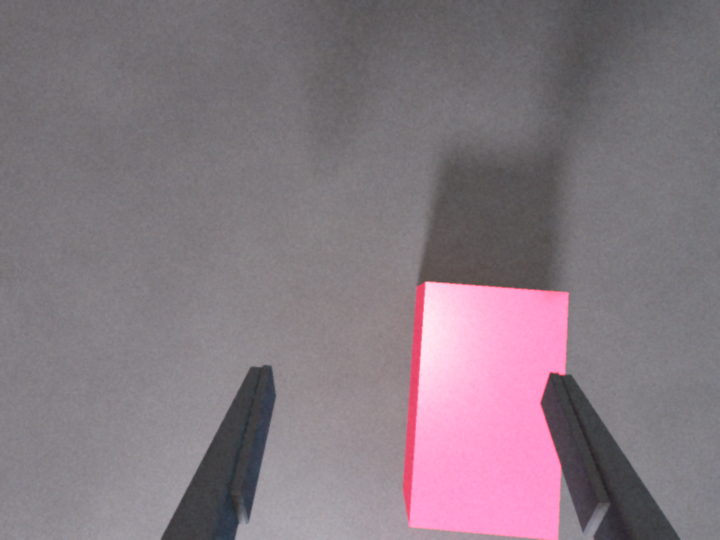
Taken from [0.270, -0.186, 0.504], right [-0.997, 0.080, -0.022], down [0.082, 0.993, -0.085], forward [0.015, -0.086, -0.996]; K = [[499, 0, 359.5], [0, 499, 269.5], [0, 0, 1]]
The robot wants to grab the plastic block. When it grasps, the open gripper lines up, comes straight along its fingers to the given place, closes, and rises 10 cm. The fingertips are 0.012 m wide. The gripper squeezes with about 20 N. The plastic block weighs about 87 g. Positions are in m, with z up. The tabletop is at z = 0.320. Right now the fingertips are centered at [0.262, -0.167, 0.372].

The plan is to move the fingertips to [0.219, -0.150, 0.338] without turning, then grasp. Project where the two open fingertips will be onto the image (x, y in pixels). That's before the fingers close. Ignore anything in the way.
[429, 405] and [647, 411]

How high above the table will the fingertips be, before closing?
0.018 m

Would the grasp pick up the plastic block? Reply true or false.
false

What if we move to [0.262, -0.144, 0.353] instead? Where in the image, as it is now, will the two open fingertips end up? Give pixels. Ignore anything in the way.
[292, 448] and [529, 455]

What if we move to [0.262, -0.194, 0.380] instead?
[260, 272] and [542, 278]
